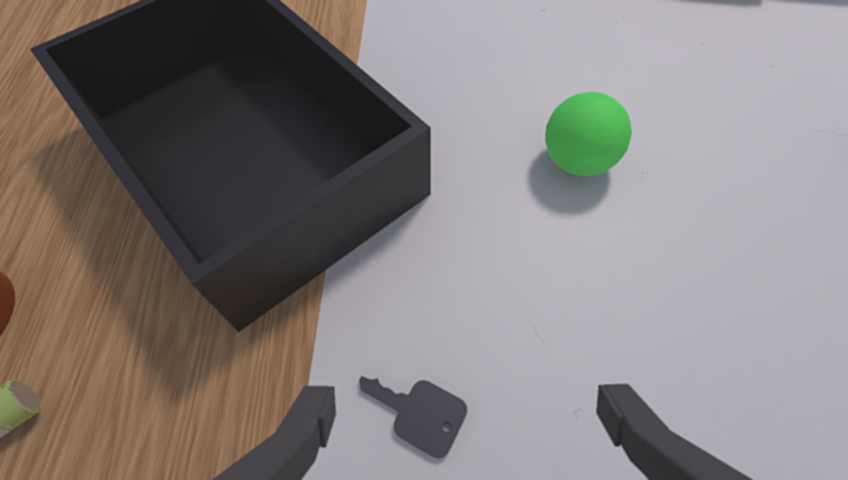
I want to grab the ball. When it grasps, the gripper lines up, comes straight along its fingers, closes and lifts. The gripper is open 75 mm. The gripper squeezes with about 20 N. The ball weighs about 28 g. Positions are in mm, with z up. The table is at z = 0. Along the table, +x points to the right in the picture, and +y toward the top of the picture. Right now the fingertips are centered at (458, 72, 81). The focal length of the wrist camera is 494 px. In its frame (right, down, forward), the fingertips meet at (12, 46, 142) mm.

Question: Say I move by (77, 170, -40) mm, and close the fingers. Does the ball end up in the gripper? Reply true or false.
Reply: false

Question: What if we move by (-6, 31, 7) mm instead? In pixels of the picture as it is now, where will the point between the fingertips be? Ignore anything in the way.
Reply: (441, 290)

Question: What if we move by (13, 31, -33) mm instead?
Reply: (490, 333)

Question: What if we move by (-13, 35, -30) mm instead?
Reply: (421, 321)

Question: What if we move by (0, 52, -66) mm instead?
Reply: (452, 314)

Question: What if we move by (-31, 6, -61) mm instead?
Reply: (379, 419)

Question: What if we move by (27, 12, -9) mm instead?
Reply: (546, 367)

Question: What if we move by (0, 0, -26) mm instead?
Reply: (461, 417)
